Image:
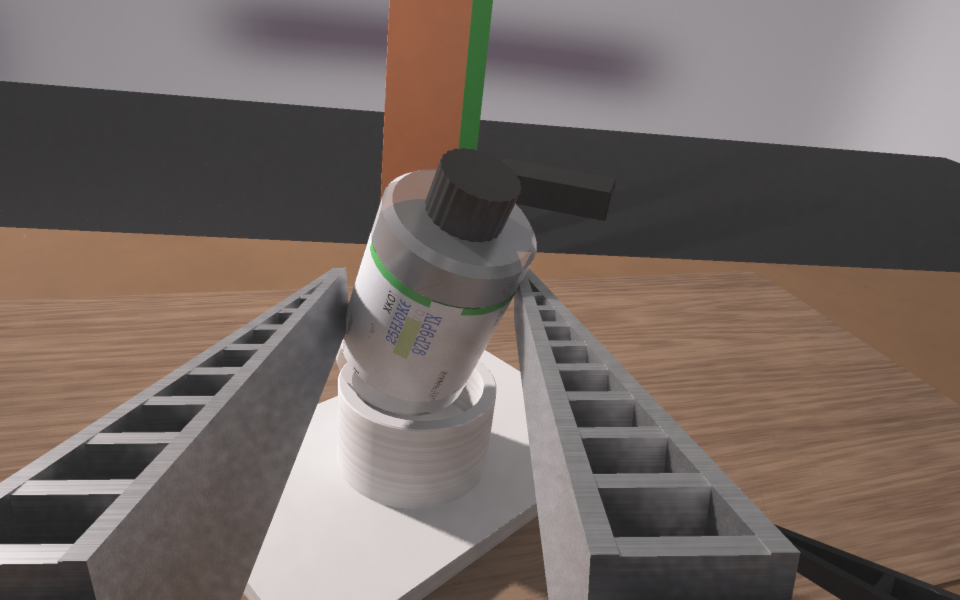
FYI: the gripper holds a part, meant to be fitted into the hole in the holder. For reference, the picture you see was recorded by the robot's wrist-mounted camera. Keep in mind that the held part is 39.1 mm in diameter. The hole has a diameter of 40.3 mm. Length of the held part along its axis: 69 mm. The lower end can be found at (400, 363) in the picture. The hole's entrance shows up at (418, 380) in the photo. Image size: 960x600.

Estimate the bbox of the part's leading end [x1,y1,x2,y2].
[341, 318, 457, 413]

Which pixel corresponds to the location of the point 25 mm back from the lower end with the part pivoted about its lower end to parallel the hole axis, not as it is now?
(405, 287)

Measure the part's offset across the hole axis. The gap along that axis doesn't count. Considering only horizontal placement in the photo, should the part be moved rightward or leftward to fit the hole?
It should be moved rightward.

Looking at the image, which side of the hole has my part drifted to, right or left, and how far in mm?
Left, 5.6 mm

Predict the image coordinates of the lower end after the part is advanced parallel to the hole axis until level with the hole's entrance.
(399, 389)

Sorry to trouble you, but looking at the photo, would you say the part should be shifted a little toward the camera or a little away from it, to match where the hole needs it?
away

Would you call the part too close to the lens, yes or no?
Yes

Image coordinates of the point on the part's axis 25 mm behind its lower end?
(425, 305)

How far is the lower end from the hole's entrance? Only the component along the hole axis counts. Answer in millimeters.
9.2 mm

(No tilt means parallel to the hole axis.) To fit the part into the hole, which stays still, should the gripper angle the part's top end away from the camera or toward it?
Angle the top end 17 degrees away from the camera.

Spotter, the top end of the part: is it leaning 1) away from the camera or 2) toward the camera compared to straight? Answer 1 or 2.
2

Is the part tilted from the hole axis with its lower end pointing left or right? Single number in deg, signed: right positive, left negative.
-13

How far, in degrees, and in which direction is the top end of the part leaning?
13° to the right

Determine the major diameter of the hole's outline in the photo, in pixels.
132

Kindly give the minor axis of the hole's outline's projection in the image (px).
74

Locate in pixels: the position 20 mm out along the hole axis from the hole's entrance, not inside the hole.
(423, 323)

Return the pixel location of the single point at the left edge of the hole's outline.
(352, 376)
